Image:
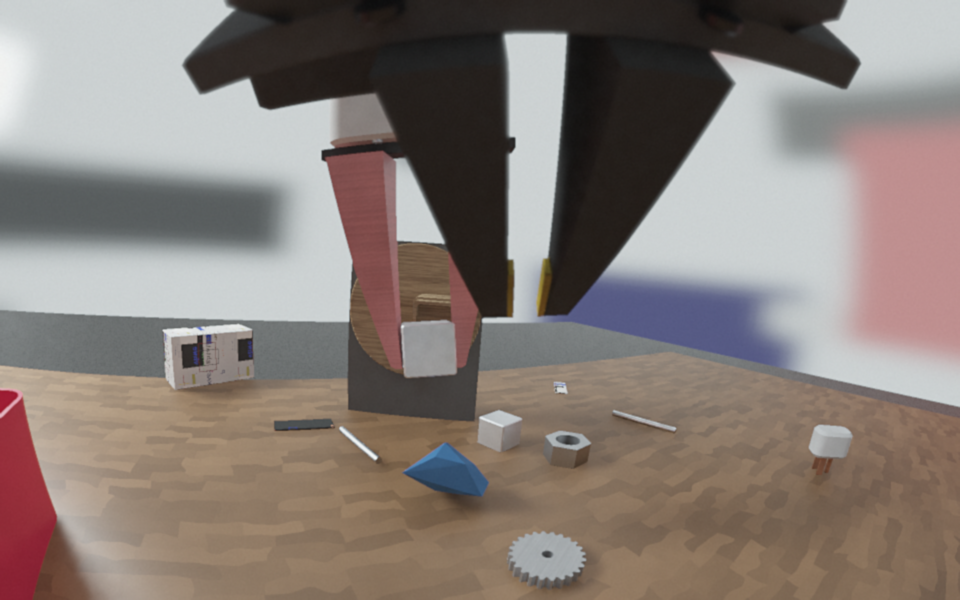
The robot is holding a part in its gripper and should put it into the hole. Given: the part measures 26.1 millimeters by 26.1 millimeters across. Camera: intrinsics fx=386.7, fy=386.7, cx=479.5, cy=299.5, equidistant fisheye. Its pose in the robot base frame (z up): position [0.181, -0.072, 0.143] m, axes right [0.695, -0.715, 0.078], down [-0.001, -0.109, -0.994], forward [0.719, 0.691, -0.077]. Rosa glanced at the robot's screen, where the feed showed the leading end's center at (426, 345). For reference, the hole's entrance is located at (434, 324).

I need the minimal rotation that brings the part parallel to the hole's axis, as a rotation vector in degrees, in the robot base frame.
[4, -4, -9]
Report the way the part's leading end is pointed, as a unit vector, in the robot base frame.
[0.56, 0.82, -0.10]
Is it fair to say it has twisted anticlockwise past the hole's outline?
Yes
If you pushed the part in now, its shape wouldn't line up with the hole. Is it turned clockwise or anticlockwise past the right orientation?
It's turned anticlockwise past it.
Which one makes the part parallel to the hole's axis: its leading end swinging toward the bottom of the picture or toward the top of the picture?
Up
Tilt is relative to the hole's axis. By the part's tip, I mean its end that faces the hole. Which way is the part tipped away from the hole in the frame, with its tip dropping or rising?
dropping
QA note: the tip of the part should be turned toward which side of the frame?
Right
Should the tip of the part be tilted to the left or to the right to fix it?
The tip should be tilted to the right.
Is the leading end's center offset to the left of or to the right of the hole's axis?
Right
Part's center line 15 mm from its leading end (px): (428, 348)
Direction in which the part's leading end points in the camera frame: [-0.21, 0.01, 0.98]
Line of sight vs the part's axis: 7°
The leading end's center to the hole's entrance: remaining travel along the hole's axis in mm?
Unclear from nearly end-on: about 78 to 109 mm. A side view would help.
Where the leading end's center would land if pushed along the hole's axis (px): (437, 323)
